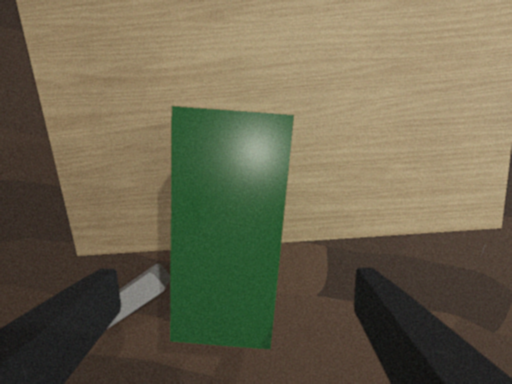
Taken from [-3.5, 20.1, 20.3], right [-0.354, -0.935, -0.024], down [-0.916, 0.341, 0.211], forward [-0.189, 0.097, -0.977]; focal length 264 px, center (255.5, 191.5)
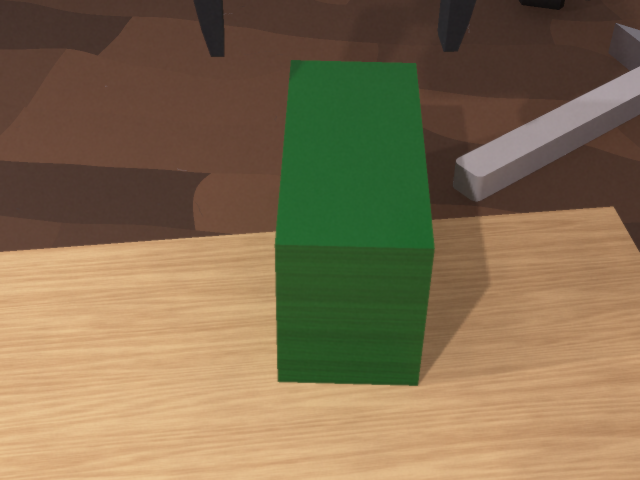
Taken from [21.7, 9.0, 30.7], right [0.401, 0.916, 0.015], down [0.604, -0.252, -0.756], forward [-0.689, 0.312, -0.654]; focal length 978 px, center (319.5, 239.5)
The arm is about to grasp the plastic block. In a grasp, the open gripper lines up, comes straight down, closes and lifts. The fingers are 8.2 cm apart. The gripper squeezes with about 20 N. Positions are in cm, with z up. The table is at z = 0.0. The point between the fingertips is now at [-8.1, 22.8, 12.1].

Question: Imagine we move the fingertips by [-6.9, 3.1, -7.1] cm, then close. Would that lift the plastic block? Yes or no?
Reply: No

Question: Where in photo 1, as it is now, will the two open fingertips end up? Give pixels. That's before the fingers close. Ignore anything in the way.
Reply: [180, 329] and [302, 330]
